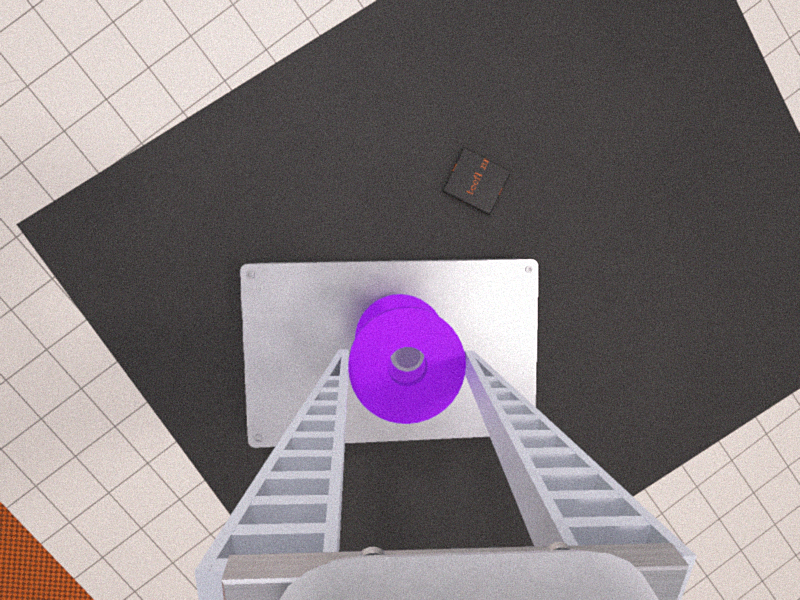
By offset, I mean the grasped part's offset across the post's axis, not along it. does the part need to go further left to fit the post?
no

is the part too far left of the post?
yes
